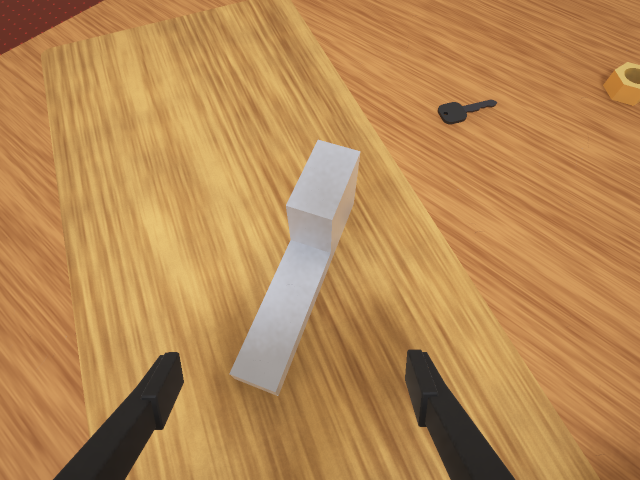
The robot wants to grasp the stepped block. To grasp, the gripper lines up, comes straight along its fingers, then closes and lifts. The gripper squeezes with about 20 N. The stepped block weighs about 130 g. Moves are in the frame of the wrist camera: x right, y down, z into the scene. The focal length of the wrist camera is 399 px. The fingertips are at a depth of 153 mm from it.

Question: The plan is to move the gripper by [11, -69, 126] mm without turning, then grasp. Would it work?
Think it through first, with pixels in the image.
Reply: Open fingertips: [259, 211] and [382, 209]
Their height above the table: 21 mm
Way in: clear.
The fingers overlap it by 45 mm from their tips.
Width at the pads: 40 mm
Once gripped, the pads press on it head-on.
Weight: about 130 g
Center of mass: [311, 239]
The pads can hold that.
Answer: Yes

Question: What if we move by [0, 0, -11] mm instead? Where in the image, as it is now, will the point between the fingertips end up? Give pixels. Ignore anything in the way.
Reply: [291, 376]

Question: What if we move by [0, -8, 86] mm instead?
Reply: [303, 307]

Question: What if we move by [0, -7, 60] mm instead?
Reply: [301, 317]
